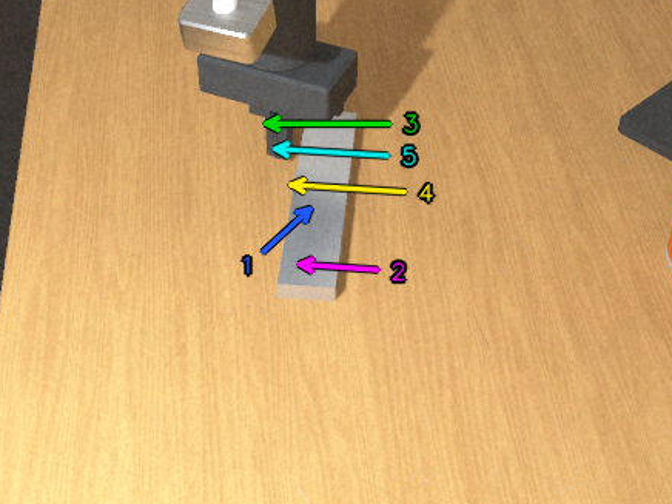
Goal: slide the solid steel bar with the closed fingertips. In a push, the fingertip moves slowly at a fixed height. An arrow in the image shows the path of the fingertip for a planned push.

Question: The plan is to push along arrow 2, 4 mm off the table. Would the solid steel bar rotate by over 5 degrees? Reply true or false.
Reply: true

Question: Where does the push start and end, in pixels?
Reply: From (377, 269) to (299, 264)
